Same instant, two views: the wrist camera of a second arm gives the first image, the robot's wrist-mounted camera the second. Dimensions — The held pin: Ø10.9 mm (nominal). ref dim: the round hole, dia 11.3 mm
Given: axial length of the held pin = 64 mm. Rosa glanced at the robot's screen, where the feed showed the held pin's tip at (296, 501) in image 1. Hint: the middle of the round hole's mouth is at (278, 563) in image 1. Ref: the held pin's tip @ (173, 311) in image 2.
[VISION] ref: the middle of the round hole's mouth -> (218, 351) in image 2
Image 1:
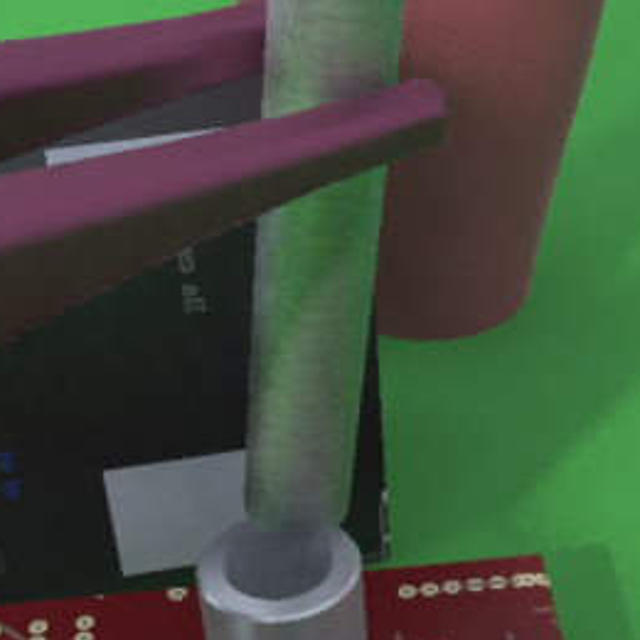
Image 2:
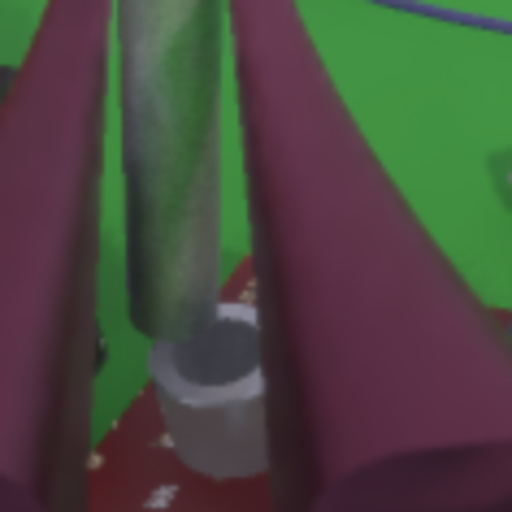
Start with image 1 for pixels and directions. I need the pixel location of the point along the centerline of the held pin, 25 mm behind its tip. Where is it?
(311, 312)
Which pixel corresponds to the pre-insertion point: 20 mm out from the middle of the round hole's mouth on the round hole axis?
(259, 401)
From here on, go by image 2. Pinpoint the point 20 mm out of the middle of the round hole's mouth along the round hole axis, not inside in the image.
(188, 230)
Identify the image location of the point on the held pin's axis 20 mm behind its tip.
(171, 182)
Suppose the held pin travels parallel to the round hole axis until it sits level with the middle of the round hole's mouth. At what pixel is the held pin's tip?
(176, 322)
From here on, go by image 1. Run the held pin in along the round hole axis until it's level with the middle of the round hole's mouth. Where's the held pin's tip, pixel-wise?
(297, 516)
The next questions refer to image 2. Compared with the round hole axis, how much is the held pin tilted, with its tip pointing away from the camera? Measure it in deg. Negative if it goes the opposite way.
-1
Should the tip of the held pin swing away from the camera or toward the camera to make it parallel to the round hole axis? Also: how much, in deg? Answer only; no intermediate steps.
Away, 1 deg
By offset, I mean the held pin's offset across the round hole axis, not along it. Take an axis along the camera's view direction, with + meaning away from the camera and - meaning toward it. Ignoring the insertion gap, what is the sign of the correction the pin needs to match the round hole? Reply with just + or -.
-
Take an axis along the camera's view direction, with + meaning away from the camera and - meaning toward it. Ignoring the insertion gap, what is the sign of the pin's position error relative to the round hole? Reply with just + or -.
+
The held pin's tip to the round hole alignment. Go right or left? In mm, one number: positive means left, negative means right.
-4.0
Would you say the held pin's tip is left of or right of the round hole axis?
Left
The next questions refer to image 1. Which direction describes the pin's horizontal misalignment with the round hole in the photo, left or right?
Right
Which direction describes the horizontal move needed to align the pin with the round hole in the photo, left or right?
Left
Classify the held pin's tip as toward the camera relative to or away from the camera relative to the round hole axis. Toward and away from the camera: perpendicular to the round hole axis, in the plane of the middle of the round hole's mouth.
Away
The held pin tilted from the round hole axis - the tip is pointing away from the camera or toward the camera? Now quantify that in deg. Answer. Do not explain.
Away, 7 deg
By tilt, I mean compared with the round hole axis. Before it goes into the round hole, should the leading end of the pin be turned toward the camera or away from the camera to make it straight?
toward
